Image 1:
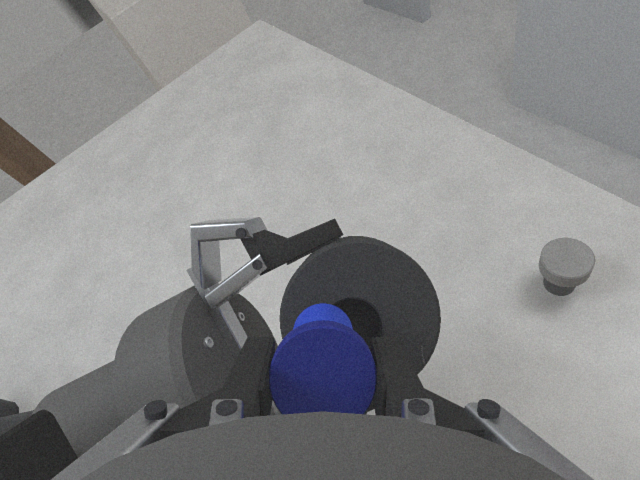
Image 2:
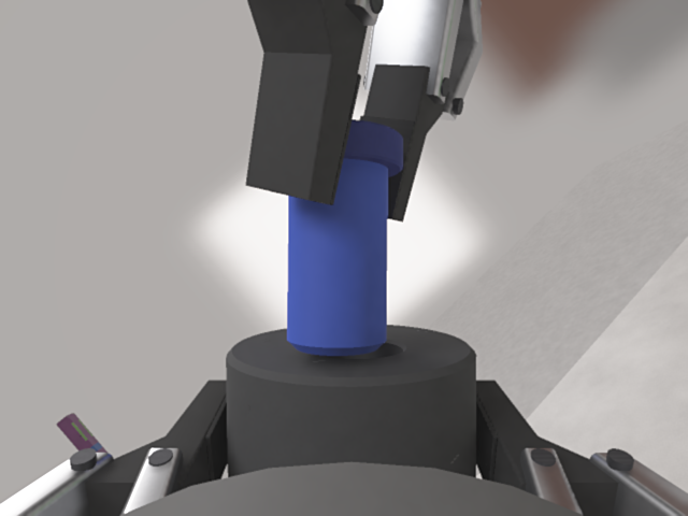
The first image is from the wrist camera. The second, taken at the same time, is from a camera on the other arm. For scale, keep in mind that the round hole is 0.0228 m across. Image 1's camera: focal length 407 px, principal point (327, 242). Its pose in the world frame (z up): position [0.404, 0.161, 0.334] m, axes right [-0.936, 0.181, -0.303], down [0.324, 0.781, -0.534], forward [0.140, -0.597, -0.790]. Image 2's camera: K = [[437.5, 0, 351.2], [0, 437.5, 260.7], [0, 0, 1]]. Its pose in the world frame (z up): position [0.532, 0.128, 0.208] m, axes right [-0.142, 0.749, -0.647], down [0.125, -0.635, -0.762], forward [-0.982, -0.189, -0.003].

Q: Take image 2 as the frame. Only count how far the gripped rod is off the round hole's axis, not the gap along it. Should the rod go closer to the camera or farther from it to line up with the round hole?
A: Farther

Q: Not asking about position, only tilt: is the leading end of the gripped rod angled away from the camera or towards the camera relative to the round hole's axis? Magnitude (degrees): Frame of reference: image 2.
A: Towards, 2°
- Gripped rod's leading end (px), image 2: (336, 347)
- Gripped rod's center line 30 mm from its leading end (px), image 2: (338, 214)
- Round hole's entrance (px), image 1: (352, 328)
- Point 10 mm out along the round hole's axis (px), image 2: (357, 306)
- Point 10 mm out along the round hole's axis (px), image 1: (353, 336)

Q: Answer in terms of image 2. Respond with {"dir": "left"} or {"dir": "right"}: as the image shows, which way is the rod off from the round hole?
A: {"dir": "left"}
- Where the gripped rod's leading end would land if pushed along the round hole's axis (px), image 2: (336, 357)
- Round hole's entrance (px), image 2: (357, 346)
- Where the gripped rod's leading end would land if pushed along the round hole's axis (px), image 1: (323, 330)
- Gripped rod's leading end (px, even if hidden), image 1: (322, 331)
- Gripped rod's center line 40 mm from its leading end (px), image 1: (322, 370)
